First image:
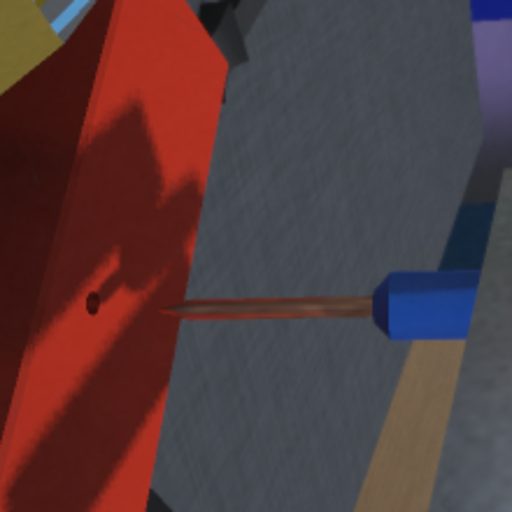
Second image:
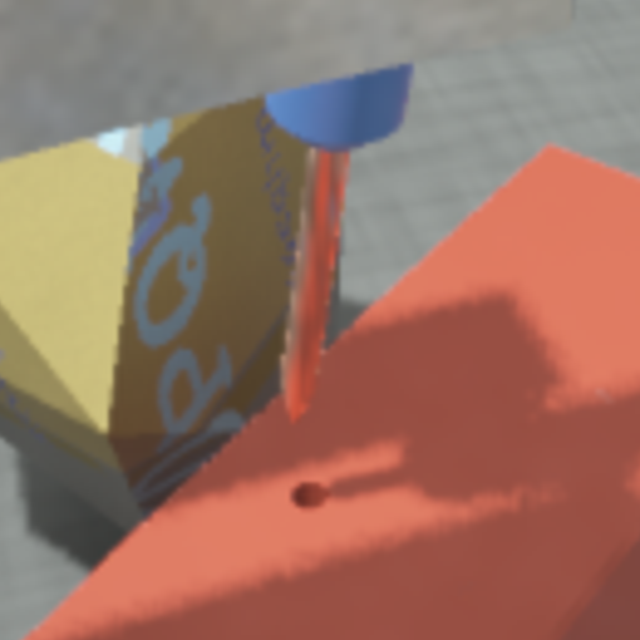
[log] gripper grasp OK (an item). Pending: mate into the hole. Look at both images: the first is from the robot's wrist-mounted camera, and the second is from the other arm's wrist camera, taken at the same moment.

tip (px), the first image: (158, 310)
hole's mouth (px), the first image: (92, 303)
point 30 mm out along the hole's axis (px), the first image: (356, 296)
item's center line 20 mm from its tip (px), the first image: (342, 307)
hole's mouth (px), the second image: (309, 495)
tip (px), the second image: (294, 422)
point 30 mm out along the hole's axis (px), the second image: (286, 131)
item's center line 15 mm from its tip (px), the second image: (316, 247)
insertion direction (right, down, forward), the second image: [-0.01, 0.65, 0.76]
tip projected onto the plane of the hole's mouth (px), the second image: (300, 504)
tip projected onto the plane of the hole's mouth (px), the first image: (90, 312)
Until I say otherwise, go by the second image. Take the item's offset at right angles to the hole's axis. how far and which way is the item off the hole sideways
1 mm left
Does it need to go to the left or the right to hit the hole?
right
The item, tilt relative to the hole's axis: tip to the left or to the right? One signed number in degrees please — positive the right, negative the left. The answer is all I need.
-8
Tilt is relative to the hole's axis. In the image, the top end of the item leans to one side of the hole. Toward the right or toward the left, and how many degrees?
Toward the right, 8°
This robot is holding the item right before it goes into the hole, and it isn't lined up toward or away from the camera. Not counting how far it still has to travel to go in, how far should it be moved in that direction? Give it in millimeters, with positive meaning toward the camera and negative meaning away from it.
-1 mm
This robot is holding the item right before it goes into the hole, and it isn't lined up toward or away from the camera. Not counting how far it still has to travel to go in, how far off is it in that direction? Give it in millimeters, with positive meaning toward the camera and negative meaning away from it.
+1 mm
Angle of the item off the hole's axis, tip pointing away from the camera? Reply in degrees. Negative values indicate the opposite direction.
3
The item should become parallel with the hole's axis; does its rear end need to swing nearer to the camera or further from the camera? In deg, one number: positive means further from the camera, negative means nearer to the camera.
3
